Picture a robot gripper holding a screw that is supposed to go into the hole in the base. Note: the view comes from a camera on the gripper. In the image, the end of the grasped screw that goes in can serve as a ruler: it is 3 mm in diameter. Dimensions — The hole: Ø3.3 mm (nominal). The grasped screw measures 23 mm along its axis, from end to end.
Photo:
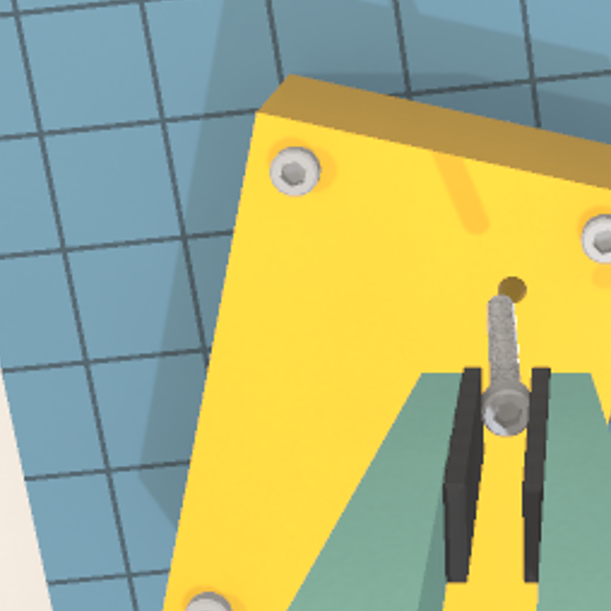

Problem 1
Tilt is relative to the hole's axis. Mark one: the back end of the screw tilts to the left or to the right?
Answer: right

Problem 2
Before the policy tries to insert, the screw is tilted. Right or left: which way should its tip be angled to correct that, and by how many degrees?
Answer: Right, 5 degrees

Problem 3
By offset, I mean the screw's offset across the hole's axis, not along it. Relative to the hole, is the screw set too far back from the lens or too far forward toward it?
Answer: Too far forward toward the lens, 1.6 mm.

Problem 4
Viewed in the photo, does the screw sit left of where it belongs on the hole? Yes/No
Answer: Yes

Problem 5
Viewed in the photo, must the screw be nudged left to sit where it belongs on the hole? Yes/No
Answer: No
